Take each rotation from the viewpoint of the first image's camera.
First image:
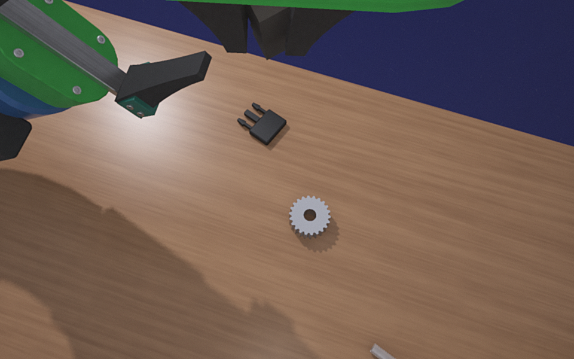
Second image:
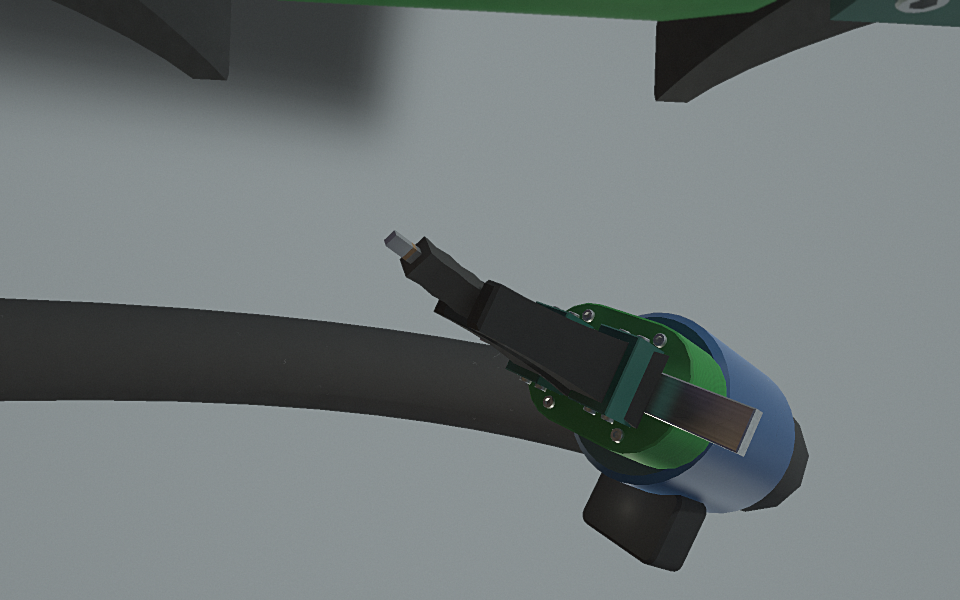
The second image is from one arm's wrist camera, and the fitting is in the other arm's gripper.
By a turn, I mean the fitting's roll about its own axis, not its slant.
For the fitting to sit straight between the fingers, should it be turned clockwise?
yes
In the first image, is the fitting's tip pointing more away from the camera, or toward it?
away
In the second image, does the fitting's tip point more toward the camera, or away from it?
toward
